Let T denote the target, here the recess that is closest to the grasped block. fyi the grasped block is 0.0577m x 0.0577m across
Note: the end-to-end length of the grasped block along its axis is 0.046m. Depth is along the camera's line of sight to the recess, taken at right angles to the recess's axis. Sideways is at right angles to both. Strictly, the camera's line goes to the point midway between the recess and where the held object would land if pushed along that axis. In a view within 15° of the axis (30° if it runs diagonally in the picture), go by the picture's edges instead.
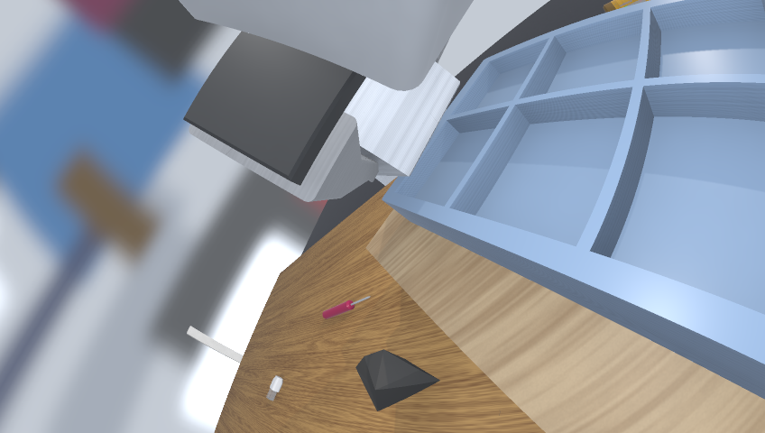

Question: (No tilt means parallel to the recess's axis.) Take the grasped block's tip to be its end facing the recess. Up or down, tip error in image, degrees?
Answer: Up 6.5°
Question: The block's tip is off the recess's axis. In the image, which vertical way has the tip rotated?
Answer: Up
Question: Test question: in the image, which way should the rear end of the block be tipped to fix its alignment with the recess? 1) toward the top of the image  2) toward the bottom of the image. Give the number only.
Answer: 1
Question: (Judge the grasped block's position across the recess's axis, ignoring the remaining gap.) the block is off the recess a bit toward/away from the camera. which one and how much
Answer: away, 12 mm
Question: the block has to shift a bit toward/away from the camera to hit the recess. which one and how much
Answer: toward, 12 mm
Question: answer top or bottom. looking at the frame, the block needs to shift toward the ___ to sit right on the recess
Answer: top
